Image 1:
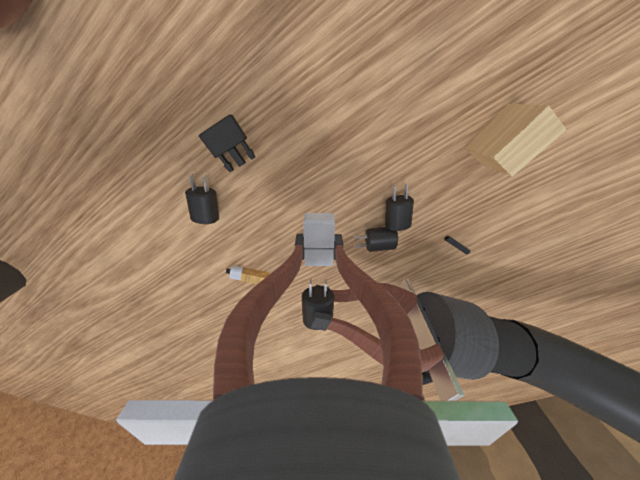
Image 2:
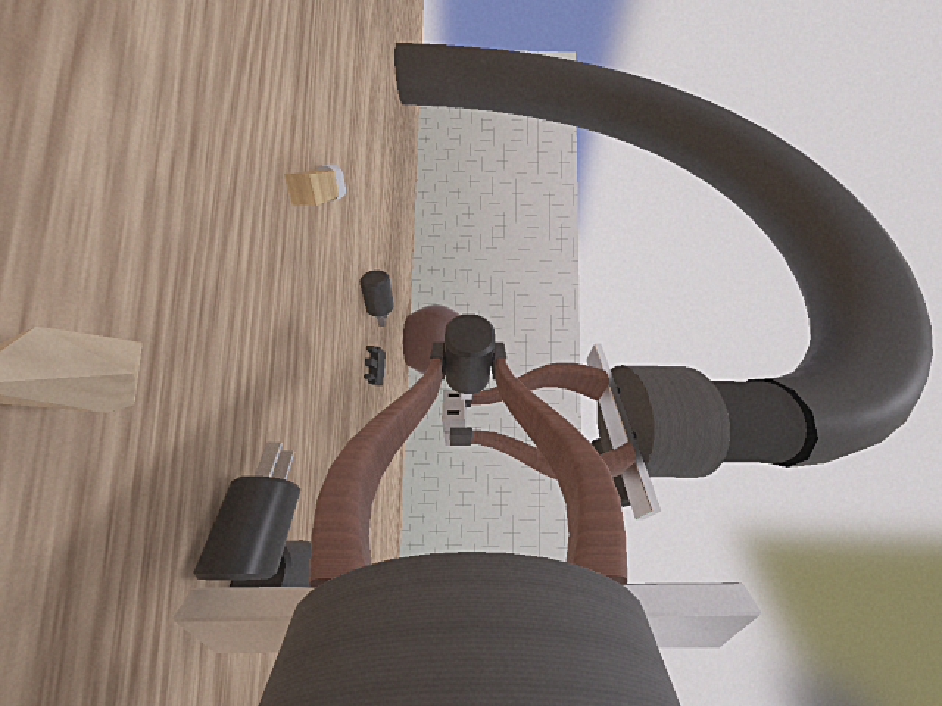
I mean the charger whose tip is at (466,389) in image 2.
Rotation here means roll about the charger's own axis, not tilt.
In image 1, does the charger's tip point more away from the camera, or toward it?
toward
